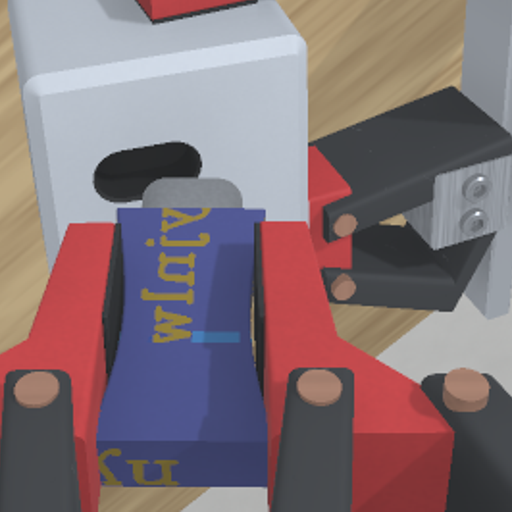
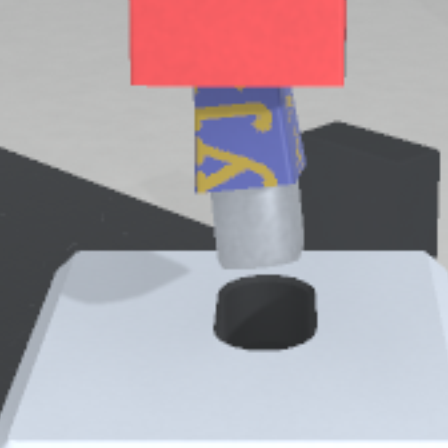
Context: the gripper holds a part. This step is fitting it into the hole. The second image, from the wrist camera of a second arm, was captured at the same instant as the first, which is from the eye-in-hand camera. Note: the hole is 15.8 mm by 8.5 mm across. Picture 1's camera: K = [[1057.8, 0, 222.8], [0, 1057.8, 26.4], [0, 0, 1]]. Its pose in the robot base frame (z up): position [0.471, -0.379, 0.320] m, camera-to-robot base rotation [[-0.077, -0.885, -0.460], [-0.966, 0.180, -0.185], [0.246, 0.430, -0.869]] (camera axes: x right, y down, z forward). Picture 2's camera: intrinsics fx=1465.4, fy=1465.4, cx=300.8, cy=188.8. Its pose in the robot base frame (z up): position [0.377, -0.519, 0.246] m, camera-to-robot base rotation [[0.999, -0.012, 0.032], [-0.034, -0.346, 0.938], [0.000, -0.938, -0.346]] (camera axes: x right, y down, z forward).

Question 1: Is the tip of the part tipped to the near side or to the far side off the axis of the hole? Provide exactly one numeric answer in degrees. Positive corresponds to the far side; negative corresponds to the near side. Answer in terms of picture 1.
-3
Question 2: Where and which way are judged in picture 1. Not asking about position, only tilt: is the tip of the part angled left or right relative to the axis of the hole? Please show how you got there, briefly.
Tip at [192, 195]
30 mm back along its center line: [185, 361]
If it were straight, that would be at [247, 335]
The difference has a component of 67.3 px left
At about 8.22 px/mm, that's 67.3 / 8.22 = 8.2 mm
Its tail end leans asin(8.2 / 30) = 16° that way, so its tip points right
=> Right
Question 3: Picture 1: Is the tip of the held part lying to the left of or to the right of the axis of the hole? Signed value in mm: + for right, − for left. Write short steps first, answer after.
Tip at [192, 195], hole at [148, 172]
Gap along the axis ≈ 7.7 mm
Pushed straight in, it lands at [181, 167]
Its miss has a component of 33.2 px right
Scale that way ≈ 6.59 px/mm
Offset = 33.2 / 6.59 = 5.0 mm
=> +5.0
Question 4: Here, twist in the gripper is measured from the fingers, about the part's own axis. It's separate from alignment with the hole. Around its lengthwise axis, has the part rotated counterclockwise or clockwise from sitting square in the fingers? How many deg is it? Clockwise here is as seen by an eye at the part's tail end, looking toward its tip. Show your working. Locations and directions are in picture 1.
Across its tip, its midline runs from [146, 195] to [239, 196]
Square in the fingers, that would run from [146, 195] to [239, 195]
So it's rolled about 1° clockwise
=> 1 degree clockwise
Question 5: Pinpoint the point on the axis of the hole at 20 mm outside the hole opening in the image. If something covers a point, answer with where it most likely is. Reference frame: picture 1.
[175, 253]
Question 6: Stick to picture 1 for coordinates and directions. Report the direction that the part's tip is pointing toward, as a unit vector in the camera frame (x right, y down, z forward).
[0.00, -0.54, 0.84]
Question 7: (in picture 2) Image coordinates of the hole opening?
[266, 310]
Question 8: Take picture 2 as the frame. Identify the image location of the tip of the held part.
[263, 256]
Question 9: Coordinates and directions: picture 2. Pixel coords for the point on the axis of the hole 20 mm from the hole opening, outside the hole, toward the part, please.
[264, 107]
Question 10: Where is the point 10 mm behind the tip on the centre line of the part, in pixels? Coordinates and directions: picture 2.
[251, 145]
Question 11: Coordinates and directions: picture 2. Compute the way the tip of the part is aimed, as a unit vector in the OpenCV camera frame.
[0.10, 0.99, 0.09]
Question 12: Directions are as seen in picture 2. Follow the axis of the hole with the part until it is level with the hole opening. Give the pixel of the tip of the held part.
[263, 334]
